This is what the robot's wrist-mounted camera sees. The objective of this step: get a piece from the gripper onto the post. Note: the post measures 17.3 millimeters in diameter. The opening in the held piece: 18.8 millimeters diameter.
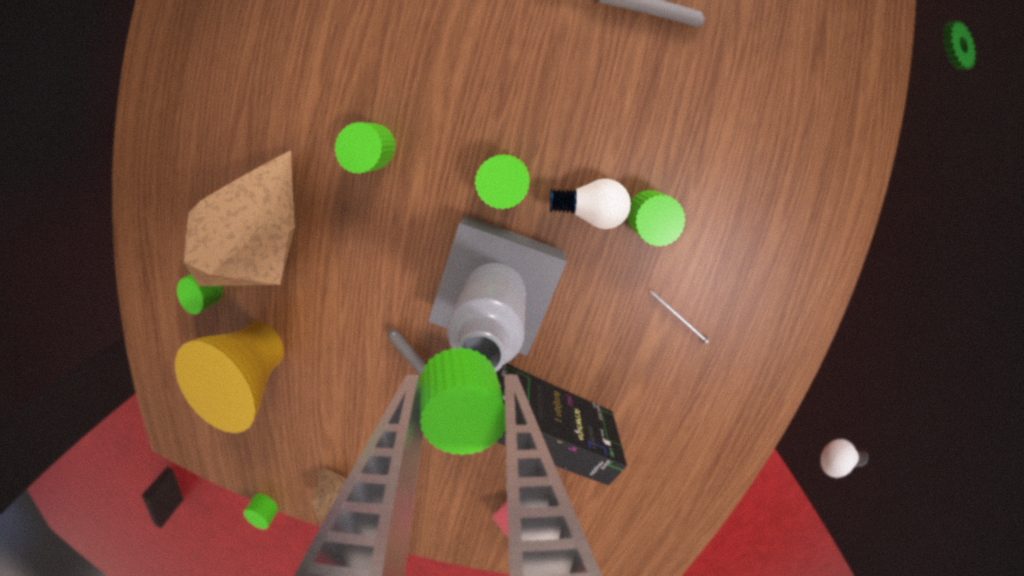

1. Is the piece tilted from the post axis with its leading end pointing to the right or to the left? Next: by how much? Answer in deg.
left, 13°

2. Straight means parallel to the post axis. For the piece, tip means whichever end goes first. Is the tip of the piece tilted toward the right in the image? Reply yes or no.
no

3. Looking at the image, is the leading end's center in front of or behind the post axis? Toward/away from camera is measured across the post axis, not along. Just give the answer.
behind
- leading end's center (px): (458, 381)
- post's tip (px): (480, 354)
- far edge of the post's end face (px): (474, 375)
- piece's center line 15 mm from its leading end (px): (462, 409)
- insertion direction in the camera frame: [0.04, -0.33, 0.94]
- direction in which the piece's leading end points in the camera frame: [-0.19, -0.34, 0.92]
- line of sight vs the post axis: 29°
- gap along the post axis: 15.9 mm
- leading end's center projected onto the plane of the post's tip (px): (465, 357)
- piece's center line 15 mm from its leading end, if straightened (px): (450, 408)
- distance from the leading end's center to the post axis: 5.5 mm
